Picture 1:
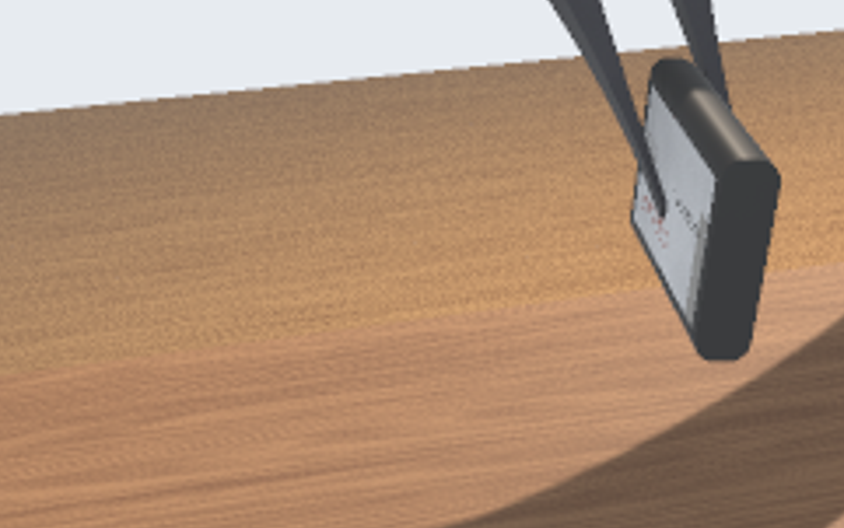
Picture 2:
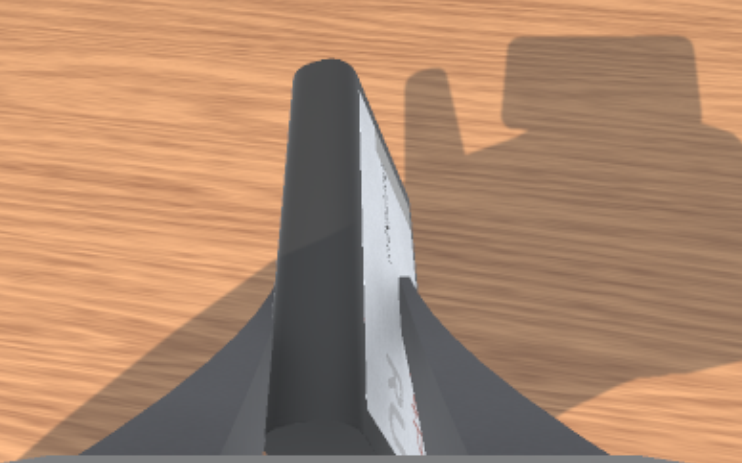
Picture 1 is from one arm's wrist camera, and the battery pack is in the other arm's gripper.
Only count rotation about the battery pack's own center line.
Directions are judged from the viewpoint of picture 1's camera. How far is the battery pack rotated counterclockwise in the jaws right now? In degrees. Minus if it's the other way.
-19
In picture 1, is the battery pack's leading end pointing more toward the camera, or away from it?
toward
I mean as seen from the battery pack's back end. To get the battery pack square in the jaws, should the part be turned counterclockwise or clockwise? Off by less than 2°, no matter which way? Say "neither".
clockwise
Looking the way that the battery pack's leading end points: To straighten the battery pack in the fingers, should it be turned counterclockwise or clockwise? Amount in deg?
19° clockwise
